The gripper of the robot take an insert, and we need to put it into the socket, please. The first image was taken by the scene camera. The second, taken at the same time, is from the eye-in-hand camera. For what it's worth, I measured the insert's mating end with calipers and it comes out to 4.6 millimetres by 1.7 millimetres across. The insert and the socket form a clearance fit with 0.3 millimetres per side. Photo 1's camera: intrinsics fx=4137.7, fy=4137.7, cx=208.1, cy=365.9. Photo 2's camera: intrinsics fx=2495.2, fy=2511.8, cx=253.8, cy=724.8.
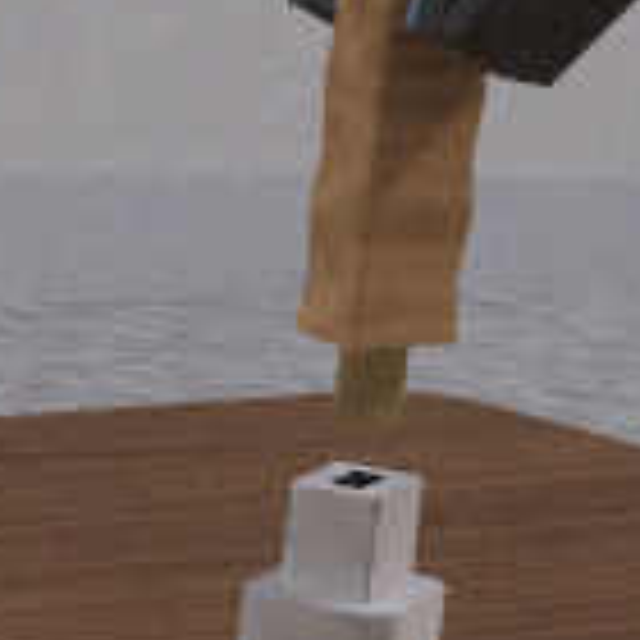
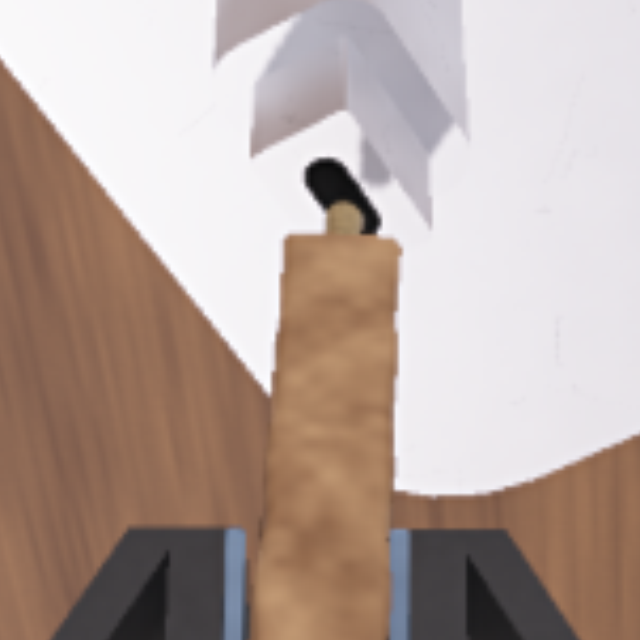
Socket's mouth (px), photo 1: (357, 479)
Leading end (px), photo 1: (365, 425)
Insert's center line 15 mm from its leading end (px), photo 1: (396, 167)
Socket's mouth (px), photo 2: (342, 199)
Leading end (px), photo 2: (342, 242)
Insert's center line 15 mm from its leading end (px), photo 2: (330, 453)
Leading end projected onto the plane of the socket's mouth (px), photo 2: (342, 201)
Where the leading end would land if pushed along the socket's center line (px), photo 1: (359, 479)
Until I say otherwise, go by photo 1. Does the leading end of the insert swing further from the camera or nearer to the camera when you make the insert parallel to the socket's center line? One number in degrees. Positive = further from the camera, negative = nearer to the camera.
-2
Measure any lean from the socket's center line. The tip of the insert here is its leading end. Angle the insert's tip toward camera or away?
toward
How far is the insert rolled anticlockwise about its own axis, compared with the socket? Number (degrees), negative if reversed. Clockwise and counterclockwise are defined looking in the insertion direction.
-34
